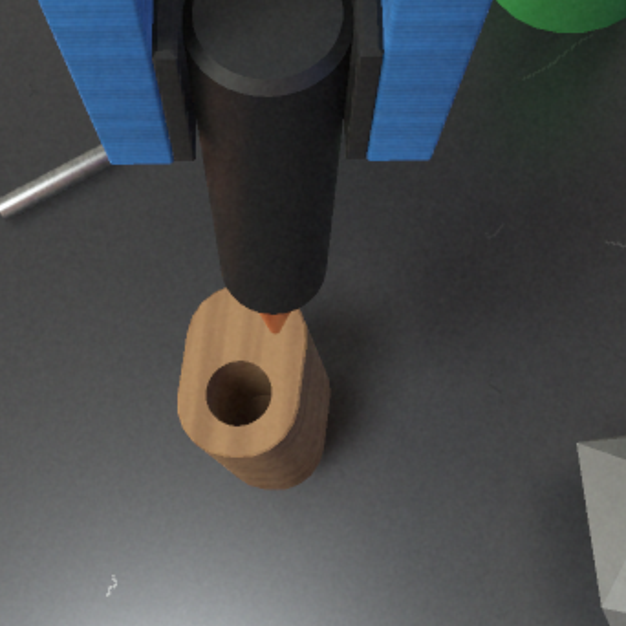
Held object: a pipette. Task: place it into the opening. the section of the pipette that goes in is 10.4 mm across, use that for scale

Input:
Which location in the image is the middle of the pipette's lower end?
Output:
[275, 327]

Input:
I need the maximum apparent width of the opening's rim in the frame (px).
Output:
67 px

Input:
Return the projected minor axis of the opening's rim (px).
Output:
64 px

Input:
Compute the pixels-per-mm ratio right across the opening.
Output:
5.5

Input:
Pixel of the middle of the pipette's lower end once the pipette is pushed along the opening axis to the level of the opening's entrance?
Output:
[287, 351]

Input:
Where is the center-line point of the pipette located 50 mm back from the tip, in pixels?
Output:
[272, 197]

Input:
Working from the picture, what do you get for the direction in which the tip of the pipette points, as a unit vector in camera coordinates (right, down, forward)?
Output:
[0.01, 0.25, 0.97]

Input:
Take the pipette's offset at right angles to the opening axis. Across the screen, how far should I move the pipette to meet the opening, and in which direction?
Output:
8.9 mm to the left

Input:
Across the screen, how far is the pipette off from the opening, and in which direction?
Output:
8.9 mm to the right

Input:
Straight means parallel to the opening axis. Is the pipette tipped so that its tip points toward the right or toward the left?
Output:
Its tip points toward the left.

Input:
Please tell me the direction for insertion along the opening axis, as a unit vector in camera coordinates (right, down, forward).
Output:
[0.16, 0.23, 0.96]

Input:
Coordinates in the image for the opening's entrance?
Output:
[238, 393]

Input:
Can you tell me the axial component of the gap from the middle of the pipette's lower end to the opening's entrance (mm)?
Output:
14.4 mm

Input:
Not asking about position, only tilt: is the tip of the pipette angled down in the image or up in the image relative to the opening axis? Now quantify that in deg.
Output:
Down, 1°

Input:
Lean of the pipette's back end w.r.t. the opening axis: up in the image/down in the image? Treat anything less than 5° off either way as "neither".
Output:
neither

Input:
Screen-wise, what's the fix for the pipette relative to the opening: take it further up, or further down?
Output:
Take it further down on the screen.

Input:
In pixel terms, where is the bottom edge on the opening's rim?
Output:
[238, 426]

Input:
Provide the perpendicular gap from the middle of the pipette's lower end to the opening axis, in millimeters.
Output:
11.6 mm
